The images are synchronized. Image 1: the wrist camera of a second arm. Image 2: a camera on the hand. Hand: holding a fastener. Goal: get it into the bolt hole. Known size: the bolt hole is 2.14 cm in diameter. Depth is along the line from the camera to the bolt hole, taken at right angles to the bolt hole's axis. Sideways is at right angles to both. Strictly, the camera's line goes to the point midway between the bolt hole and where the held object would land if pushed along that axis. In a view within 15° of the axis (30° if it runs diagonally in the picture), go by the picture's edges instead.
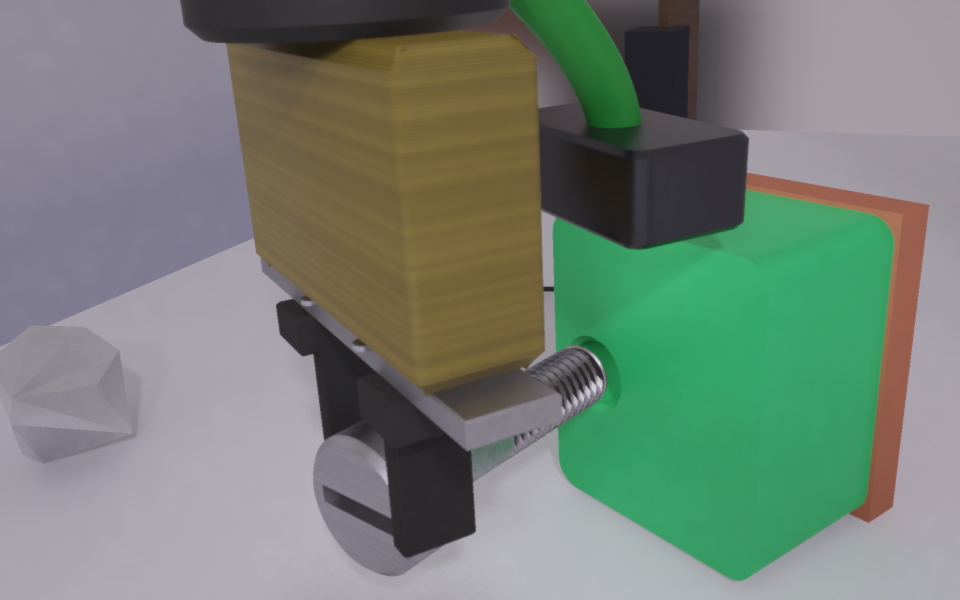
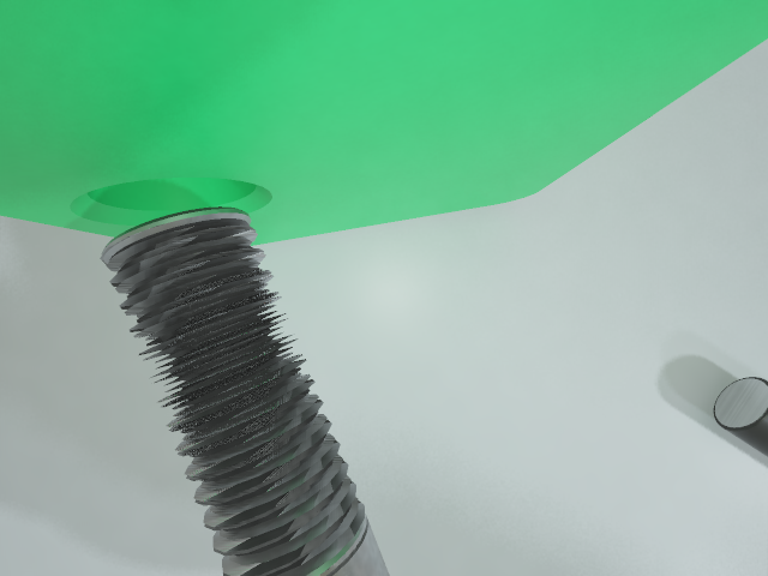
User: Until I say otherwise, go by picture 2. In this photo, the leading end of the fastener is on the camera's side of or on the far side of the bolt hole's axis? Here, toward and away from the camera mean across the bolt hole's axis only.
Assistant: Camera's side

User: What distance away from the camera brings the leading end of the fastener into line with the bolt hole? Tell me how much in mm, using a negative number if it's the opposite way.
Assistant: 1.4

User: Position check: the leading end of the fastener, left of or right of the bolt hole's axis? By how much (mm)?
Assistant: Left, 0.7 mm
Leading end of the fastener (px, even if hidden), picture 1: (582, 373)
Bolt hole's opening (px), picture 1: (592, 374)
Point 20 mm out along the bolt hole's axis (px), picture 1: (544, 393)
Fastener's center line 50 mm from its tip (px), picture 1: (477, 437)
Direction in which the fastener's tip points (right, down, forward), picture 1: [0.66, -0.30, 0.69]
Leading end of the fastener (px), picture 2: (179, 233)
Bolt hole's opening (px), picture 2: (180, 205)
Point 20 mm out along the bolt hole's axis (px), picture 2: (203, 345)
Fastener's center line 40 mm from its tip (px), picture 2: (285, 505)
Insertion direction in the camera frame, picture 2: [-0.16, -0.99, 0.00]
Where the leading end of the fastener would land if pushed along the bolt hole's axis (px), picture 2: (174, 203)
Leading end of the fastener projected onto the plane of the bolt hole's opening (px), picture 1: (592, 369)

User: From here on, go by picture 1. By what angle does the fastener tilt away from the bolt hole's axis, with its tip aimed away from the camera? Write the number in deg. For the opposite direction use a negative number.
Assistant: 10

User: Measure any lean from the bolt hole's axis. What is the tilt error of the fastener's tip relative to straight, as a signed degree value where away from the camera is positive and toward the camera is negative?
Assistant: +10°
